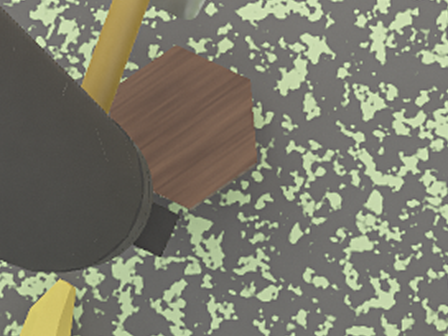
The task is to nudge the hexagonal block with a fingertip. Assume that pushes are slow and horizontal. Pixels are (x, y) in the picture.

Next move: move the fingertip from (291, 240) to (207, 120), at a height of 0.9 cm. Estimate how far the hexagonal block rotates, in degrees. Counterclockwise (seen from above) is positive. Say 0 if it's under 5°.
34
